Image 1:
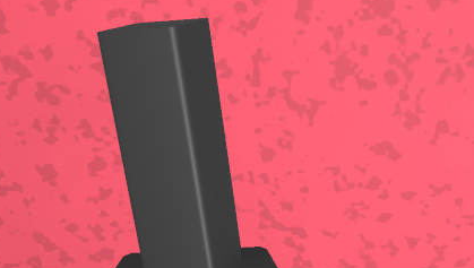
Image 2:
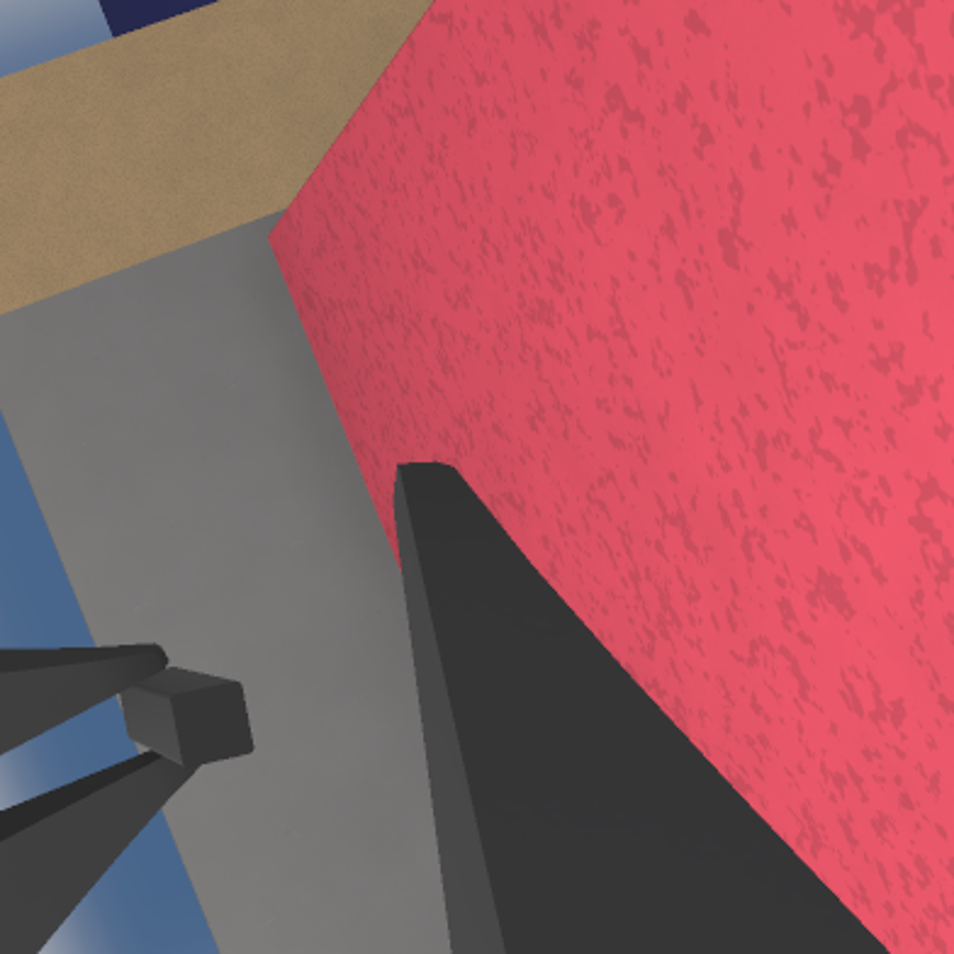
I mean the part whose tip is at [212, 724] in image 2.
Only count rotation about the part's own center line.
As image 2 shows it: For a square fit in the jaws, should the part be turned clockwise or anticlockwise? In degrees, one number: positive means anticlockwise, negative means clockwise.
+20

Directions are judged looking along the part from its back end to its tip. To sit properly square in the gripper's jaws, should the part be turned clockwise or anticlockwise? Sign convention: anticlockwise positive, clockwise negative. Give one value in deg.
-20

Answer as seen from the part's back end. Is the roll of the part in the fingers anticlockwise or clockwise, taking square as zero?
anticlockwise
